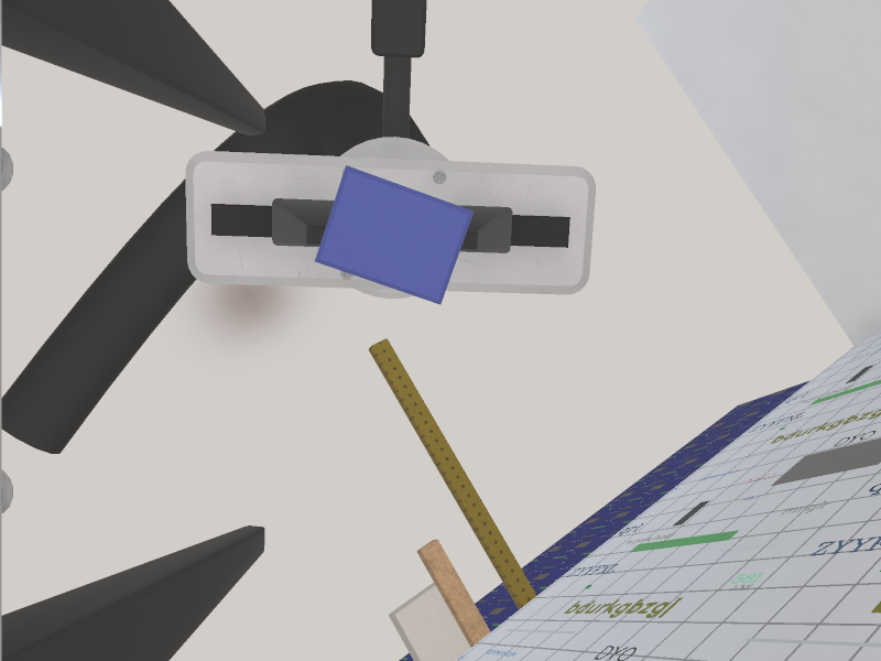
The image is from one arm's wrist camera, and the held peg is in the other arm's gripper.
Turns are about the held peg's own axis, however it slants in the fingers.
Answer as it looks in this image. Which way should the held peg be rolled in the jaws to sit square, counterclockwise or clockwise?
Counterclockwise
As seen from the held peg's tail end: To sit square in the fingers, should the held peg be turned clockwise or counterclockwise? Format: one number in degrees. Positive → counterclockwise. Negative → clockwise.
-17
